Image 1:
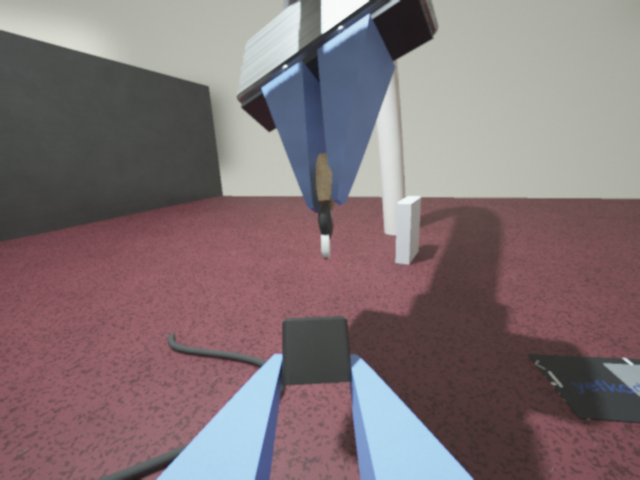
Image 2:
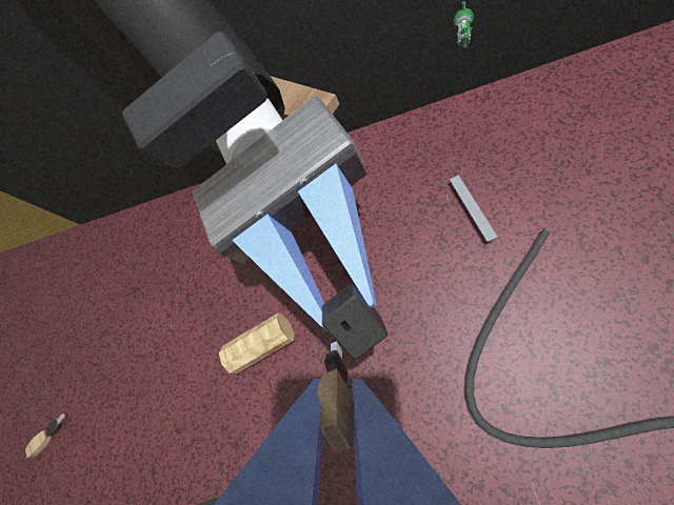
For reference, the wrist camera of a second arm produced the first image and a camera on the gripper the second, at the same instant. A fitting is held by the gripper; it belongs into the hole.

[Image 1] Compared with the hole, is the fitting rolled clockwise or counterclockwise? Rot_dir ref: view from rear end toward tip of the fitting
Clockwise
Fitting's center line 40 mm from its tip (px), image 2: (335, 419)
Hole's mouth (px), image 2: (345, 326)
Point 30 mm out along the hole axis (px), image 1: (316, 244)
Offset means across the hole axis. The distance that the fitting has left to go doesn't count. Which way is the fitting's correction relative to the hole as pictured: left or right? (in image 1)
Left
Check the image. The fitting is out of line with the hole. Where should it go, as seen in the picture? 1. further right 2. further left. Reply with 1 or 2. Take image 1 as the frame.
2
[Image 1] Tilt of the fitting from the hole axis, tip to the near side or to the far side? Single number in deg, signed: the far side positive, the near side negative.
-0.6
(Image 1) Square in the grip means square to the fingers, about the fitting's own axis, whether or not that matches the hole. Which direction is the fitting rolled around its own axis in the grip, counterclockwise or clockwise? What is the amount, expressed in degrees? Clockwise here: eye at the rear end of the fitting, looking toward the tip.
Counterclockwise, 26.4°
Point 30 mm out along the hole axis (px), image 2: (351, 360)
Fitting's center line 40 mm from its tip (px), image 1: (325, 171)
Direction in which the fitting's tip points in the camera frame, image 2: [0.00, -0.24, 0.97]
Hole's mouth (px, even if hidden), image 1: (320, 320)
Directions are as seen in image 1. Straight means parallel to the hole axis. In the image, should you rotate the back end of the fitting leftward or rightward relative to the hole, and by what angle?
Leftward, 3.3°
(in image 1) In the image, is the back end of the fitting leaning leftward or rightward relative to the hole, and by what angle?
Rightward, 3.3°
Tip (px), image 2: (336, 345)
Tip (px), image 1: (325, 258)
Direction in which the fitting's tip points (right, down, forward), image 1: [-0.01, 0.91, -0.42]
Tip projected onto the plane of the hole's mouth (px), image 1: (329, 318)
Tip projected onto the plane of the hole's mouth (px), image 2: (334, 322)
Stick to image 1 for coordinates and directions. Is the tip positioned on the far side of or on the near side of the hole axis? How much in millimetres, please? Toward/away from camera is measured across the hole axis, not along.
Near side, 5 mm
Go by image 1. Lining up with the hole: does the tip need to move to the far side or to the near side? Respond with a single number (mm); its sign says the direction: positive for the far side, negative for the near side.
5
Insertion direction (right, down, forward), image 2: [-0.04, -0.20, 0.98]
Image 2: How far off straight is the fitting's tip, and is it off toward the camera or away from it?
2.0°, toward the camera
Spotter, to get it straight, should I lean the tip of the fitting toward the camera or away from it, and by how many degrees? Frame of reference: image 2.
Away from the camera, 2.0°
